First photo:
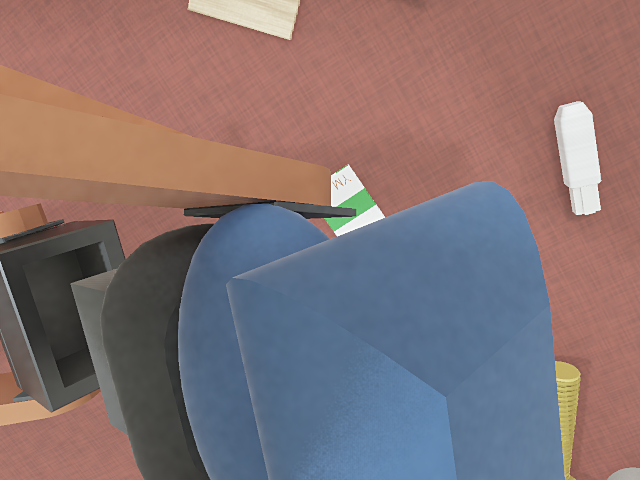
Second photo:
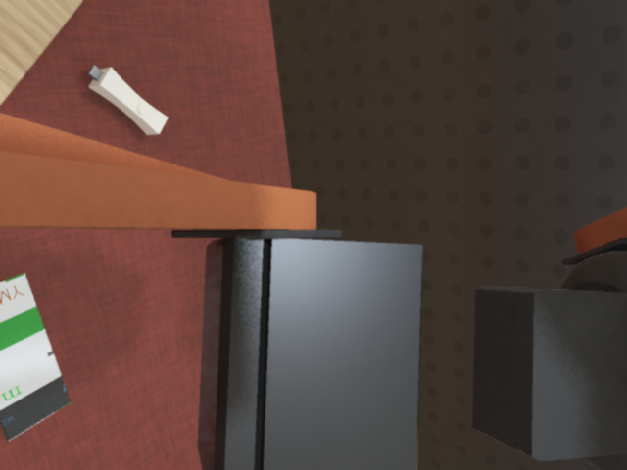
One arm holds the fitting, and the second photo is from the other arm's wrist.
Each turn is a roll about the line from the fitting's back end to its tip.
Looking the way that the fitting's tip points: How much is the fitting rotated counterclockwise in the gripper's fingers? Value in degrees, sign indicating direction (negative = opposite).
16
